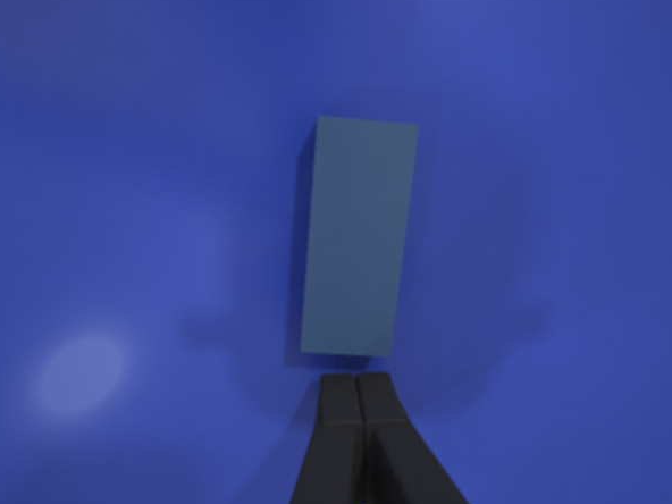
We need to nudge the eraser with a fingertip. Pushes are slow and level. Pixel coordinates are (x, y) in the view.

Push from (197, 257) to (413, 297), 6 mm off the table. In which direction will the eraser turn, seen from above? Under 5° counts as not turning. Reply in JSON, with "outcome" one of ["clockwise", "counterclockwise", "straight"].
{"outcome": "counterclockwise"}
